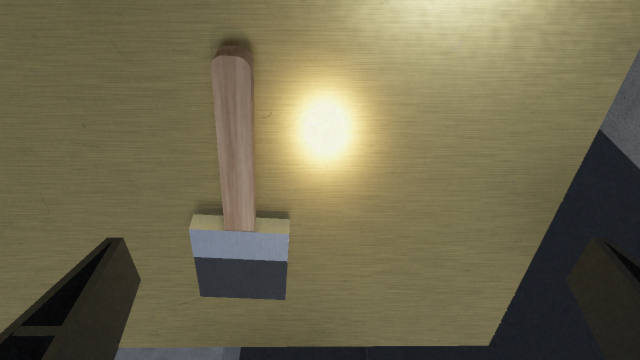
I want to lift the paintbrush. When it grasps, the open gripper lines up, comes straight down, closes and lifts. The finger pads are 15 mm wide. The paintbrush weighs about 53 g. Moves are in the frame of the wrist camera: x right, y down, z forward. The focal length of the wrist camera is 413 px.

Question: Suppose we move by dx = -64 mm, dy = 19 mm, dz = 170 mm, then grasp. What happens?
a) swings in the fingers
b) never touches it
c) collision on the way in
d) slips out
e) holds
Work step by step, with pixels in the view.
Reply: Open fingertips: [153, 238] and [313, 238]
Their height above the table: 9 mm
Way in: clear.
The fingers overlap it by 4 mm from their tips.
Width at the pads: 62 mm
Once gripped, the pads press on it head-on.
Weight: about 53 g
Center of mass: [240, 227], 7 mm horizontally from the middle of where it's gripped
The pads can hold that.
Answer: e

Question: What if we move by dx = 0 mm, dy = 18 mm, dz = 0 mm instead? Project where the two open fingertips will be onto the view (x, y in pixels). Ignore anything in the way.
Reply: [132, 338] and [578, 337]

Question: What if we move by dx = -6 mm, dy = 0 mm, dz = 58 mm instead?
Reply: [188, 229] and [464, 229]

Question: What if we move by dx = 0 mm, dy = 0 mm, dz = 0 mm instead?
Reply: [132, 259] and [578, 259]

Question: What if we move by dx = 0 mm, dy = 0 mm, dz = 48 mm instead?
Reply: [196, 232] and [491, 232]

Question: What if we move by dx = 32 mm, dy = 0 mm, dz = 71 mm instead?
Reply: [294, 225] and [547, 225]
